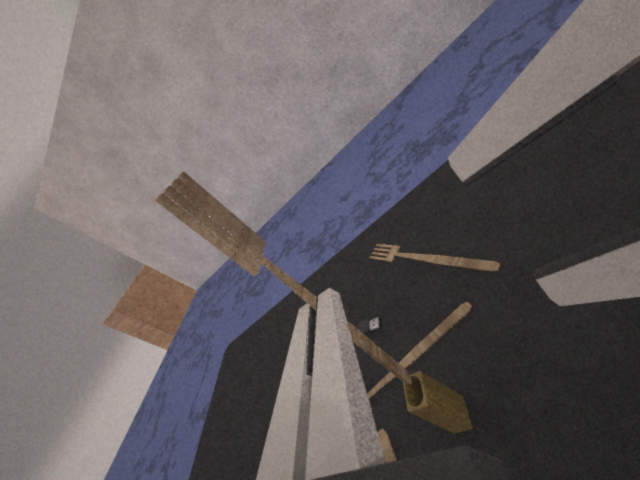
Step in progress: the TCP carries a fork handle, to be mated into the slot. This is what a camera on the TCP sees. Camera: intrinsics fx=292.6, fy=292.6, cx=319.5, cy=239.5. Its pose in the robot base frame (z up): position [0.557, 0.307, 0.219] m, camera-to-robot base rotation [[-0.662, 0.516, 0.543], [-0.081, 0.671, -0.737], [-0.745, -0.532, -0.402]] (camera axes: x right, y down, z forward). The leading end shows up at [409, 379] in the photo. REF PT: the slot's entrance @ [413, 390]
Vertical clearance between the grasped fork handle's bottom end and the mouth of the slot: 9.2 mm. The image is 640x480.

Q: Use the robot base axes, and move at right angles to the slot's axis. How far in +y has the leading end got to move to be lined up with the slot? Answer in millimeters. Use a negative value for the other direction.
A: 2
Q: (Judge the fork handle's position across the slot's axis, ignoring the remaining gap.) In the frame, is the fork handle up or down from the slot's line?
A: It's up from the line in the frame.
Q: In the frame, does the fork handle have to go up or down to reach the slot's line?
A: It has to go down in the frame.
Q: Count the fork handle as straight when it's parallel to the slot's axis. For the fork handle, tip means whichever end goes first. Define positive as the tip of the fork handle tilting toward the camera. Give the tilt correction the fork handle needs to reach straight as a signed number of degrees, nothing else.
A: 5
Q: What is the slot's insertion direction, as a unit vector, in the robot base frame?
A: [0.00, 0.00, -1.00]
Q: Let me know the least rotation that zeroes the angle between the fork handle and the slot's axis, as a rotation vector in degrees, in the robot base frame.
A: [-2, 8, 0]
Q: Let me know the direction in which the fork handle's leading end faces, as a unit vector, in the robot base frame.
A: [0.14, 0.04, -0.99]
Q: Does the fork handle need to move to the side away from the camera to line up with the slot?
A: Yes
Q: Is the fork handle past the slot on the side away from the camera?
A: No
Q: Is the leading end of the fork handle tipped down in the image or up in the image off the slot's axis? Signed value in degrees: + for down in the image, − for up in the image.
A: 7
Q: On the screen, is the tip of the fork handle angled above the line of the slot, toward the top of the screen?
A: No
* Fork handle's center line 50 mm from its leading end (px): [354, 334]
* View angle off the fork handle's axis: 35°
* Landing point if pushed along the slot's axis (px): [420, 385]
